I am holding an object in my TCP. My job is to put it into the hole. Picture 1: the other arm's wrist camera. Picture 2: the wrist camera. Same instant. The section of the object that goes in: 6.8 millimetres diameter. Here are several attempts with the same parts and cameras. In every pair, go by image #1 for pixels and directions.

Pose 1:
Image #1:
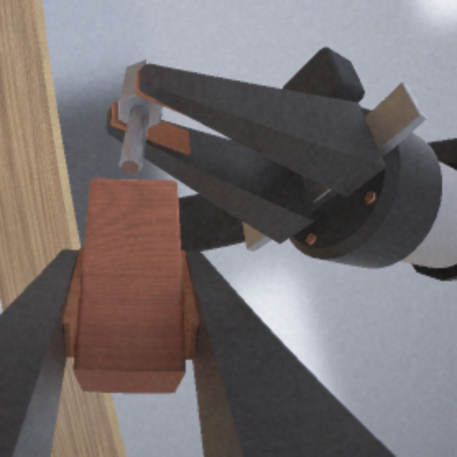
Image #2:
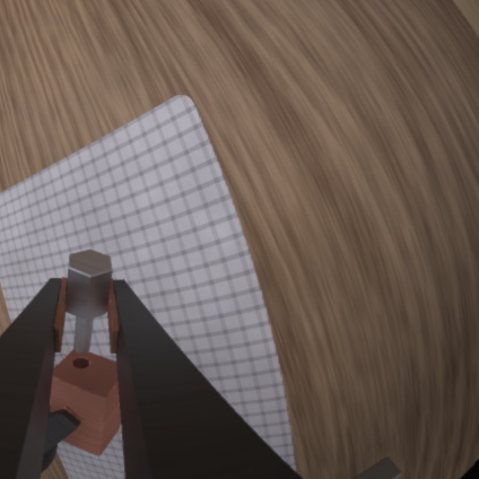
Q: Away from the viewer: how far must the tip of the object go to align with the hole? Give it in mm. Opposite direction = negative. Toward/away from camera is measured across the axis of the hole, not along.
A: -1.1
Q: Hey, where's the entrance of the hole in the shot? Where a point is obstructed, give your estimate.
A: (123, 195)
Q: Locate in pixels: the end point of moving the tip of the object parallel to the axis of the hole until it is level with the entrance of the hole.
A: (129, 197)

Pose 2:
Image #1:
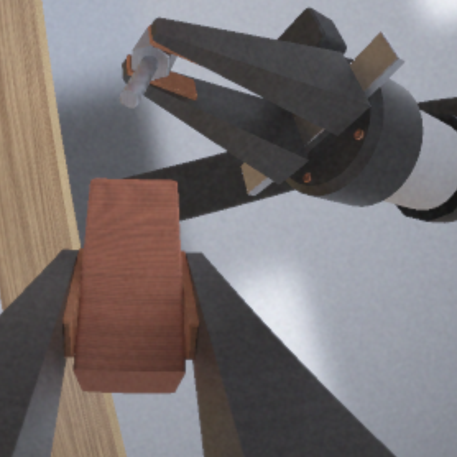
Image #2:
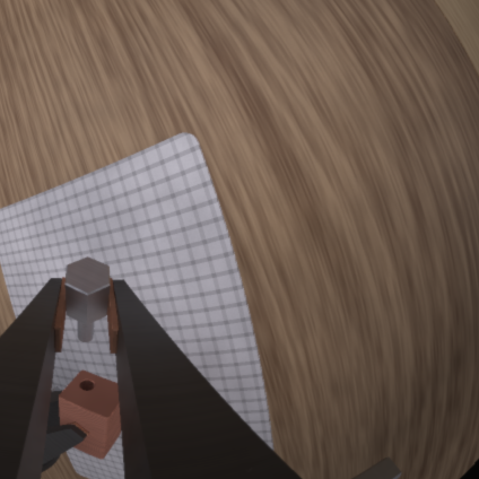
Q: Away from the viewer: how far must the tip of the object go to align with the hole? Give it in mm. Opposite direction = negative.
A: 1.5
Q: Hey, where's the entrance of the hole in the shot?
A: (123, 195)
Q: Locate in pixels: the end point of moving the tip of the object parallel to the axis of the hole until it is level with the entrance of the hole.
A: (125, 192)
